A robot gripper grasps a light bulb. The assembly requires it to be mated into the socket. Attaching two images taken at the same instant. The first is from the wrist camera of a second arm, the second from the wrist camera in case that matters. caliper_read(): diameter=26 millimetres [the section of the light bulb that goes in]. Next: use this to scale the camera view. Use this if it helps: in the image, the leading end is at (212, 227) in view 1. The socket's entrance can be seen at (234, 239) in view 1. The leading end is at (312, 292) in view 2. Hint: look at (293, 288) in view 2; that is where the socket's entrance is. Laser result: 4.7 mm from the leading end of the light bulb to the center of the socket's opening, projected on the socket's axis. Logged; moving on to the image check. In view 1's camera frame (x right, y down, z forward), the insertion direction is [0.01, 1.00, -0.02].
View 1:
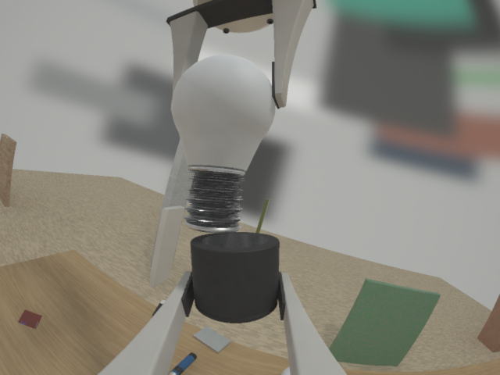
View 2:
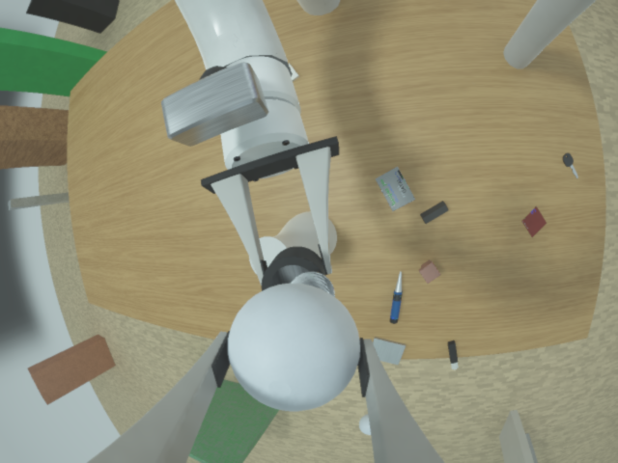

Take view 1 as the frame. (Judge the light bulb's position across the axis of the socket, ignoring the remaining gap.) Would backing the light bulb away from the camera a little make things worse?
Yes
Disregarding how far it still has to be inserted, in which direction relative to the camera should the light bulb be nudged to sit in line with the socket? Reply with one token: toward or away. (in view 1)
toward
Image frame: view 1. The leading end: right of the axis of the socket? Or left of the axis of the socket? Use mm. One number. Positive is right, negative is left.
-10
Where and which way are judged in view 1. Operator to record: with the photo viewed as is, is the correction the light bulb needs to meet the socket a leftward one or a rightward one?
Rightward
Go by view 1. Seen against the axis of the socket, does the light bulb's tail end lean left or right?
Right
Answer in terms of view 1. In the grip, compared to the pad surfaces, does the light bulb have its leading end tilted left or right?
Left
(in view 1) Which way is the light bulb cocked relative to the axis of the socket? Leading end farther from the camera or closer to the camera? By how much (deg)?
Farther, 1°
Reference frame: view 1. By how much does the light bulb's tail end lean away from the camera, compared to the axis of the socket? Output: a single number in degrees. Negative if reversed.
-1
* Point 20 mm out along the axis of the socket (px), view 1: (234, 192)
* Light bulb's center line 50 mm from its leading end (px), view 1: (222, 116)
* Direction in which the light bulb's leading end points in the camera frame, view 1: [-0.08, 1.00, -0.01]
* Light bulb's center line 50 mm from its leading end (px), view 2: (296, 339)
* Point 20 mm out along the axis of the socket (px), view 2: (289, 301)
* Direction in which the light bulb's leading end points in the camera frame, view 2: [0.13, -0.15, 0.98]
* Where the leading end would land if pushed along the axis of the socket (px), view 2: (312, 289)
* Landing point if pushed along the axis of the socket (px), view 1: (212, 237)
